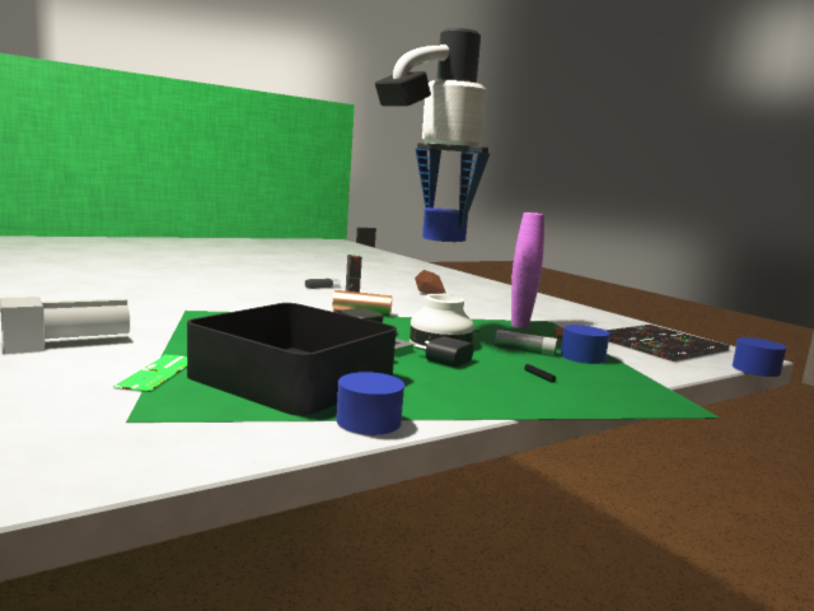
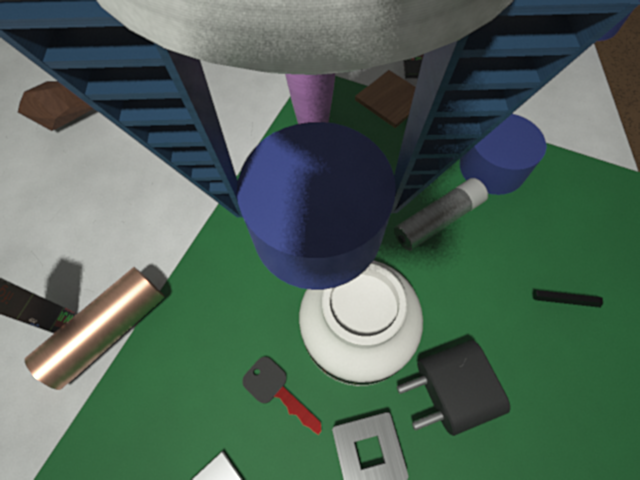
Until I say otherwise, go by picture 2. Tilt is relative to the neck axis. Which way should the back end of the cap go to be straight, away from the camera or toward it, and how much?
Away from the camera, 2 degrees.
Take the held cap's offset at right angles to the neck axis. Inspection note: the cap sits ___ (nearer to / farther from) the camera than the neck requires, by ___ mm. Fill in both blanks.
Farther from, 7 mm
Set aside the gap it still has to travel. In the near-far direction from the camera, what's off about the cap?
It's too far from the camera.
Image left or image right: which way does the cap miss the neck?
Image left
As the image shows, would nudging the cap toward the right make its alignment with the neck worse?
No
